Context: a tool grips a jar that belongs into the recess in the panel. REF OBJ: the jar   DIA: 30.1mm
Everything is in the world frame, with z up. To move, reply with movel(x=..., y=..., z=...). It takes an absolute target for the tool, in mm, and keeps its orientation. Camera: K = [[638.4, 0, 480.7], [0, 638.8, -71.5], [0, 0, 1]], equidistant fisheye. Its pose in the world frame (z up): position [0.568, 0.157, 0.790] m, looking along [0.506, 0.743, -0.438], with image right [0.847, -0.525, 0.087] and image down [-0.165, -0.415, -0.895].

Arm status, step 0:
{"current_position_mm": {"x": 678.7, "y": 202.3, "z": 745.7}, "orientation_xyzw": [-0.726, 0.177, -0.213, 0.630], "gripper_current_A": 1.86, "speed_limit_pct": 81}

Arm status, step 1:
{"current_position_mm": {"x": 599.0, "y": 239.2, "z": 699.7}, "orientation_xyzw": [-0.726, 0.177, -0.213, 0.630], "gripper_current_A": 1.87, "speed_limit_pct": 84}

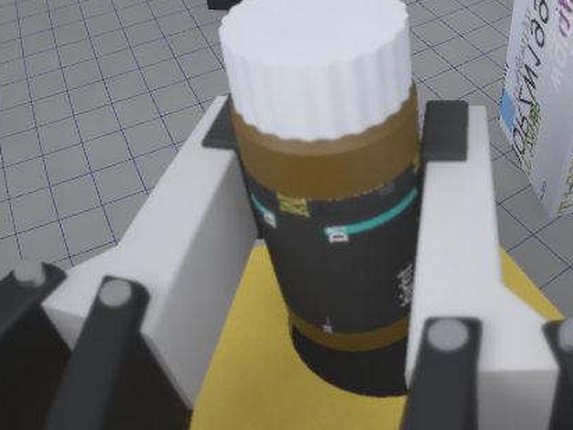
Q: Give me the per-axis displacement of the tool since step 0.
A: {"x": -79.7, "y": 36.9, "z": -46.0}
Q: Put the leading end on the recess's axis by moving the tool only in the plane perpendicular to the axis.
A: movel(x=601.9, y=233.5, z=700.2)
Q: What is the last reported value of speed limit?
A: 84%
